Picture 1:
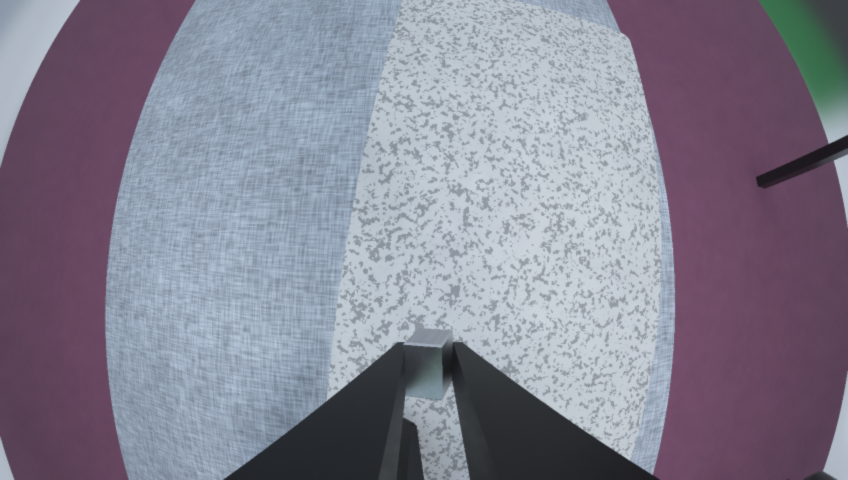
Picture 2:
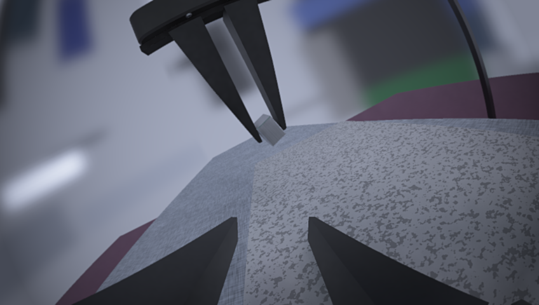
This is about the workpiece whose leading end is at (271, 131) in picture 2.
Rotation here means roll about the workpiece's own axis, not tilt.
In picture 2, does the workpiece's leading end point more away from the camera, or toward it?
Toward
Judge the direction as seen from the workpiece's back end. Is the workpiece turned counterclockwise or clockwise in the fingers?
Clockwise
